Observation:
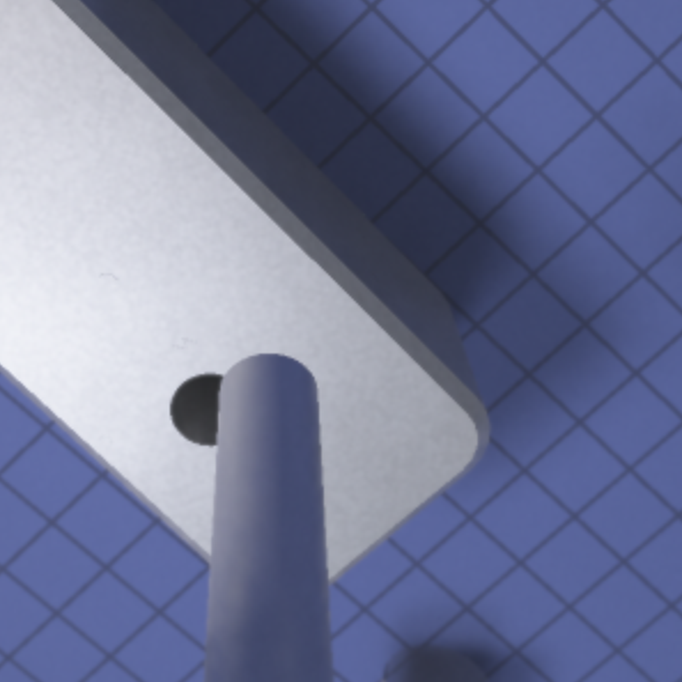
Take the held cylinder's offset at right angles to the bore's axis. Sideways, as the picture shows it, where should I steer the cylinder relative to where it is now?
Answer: Further left
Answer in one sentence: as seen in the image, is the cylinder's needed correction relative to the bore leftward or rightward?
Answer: Its needed correction is leftward.
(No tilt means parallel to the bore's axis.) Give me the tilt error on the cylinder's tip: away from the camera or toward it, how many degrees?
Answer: Toward the camera, 11°
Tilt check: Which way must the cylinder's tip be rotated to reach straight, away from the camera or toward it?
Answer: The tip must be rotated 11° away from the camera.
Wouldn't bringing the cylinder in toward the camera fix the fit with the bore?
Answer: No
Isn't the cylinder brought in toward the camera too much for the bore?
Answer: Yes
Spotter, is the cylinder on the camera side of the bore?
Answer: Yes
